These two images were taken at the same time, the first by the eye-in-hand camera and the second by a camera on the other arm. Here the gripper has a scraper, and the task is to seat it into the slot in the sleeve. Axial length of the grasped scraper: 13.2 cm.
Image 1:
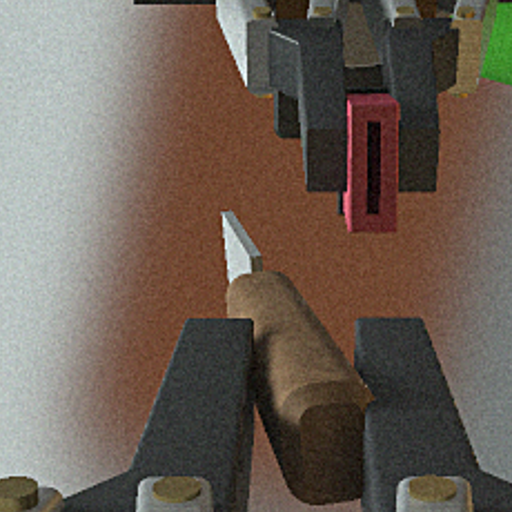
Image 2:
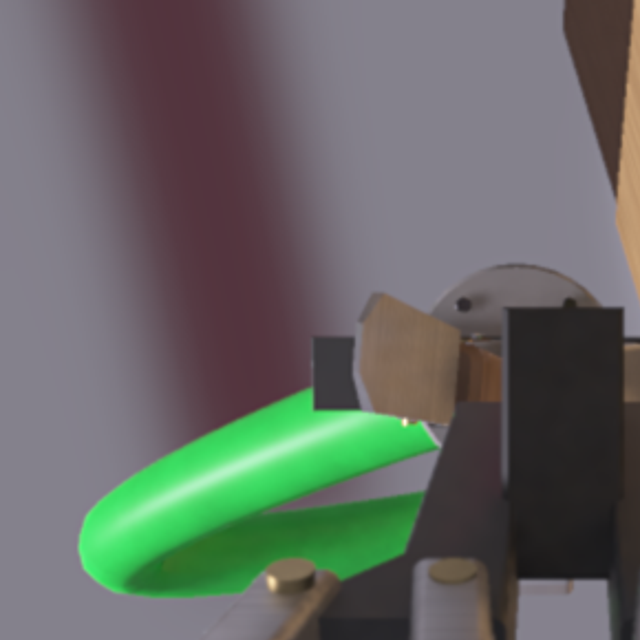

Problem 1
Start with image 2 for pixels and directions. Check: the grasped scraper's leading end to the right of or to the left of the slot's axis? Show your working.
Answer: Tip at (357,347), slot at (563,450)
Gap along the axis ≈ 10.7 mm
Pushed straight in, it lands at (345,339)
Its miss has a component of 217.3 px to the left
Scale that way ≈ 7.05 px/mm
Offset = 217.3 / 7.05 = 30.8 mm
So: left
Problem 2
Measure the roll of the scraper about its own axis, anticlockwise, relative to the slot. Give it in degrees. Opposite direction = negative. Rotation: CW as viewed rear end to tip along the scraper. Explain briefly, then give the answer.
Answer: Across its tip, its midline runs from (355,372) to (360,322)
Matched to the slot, that would run from (357,372) to (357,322)
So it's rolled about 5° anticlockwise
So: 5
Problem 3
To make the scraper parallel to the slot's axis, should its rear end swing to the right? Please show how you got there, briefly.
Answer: Tip at (357,347)
50 mm back along its center line: (438,373)
If it were straight, that would be at (400,374)
The difference has a component of 38.6 px to the right
At about 5.3 px/mm, that's 38.6 / 5.3 = 7.3 mm
Its rear end leans asin(7.3 / 50) = 8° that way, so its tip points to the left
So: no
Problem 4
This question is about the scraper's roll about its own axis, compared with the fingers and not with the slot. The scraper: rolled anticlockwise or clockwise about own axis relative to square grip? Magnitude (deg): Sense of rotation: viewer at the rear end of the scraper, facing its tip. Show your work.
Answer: Across its tip, its midline runs from (355,372) to (360,322)
Square in the fingers, that would run from (357,372) to (357,322)
So it's rolled about 5° anticlockwise
So: anticlockwise, 5°
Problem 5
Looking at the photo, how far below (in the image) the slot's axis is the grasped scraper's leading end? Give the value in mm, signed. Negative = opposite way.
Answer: -15.7
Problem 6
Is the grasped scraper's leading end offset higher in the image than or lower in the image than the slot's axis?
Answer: higher
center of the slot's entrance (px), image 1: (373,168)
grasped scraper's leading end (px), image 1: (227,250)
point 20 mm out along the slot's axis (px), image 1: (378,179)
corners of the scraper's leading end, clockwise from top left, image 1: (223,233), (228,232), (232,267), (227,268)
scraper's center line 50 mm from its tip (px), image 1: (254,299)
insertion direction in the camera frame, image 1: [0.00, -0.27, 0.96]
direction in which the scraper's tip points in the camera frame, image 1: [-0.14, -0.27, 0.95]
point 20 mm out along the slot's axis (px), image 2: (563,453)
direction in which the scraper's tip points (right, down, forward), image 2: [-0.15, 0.00, -0.99]
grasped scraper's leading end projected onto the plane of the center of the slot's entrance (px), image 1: (230,242)
